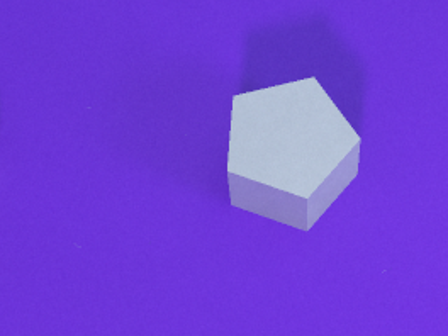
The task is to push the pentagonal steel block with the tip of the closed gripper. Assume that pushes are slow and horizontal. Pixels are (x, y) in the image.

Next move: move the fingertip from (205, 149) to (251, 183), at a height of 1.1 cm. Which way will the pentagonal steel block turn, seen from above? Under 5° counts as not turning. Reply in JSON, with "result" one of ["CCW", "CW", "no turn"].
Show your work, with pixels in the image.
In the image, it goes mostly right.
The center of mass is at (288, 153). Projected to the push's height, it's at (289, 162).
The push's line passes below the center of mass.
Pushing right, below the center of mass, turns it counterclockwise.
Answer: {"result": "CCW"}
